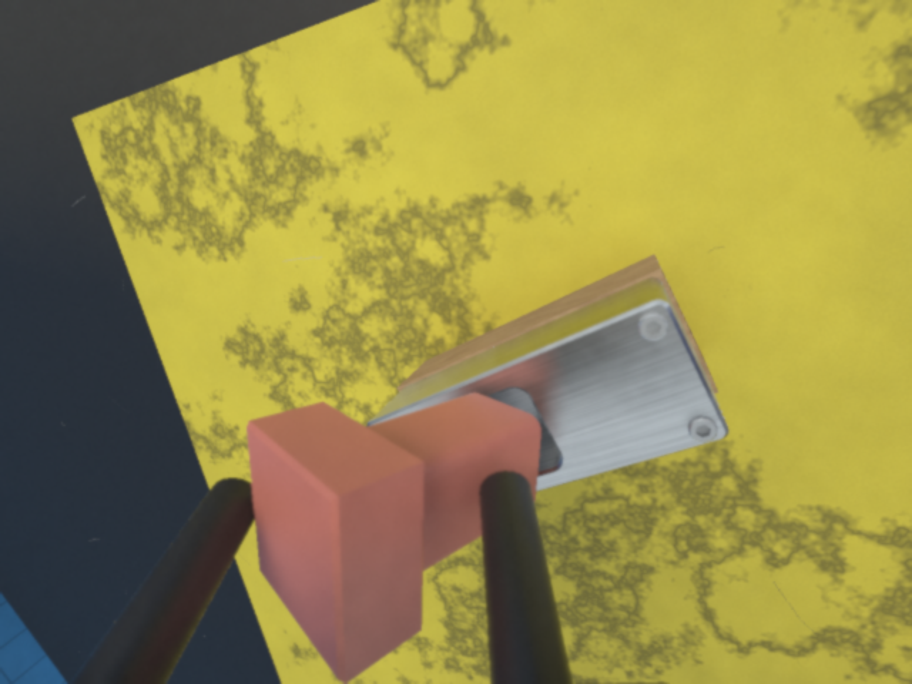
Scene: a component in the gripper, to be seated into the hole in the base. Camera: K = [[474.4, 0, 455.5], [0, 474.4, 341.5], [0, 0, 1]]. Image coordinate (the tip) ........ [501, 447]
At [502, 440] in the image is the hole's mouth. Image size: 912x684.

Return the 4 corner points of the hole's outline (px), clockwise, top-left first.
[444, 416], [521, 385], [564, 465], [485, 489]

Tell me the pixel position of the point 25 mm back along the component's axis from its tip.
[433, 477]

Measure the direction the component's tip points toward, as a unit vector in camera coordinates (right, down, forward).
[0.73, -0.15, 0.66]

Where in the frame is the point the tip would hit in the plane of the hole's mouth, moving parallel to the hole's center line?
[507, 433]

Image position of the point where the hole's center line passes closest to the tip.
[496, 454]

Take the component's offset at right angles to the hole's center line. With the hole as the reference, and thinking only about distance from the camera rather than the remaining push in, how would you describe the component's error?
Closer to the camera than the target

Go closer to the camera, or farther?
Farther.

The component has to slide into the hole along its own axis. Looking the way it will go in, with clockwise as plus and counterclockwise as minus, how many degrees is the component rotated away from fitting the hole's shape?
+29°

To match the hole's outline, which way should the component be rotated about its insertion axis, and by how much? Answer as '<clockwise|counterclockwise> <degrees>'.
counterclockwise 29

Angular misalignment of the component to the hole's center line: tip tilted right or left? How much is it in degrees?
28° right

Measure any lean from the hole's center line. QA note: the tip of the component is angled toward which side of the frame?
Right

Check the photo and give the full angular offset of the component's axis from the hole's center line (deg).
29
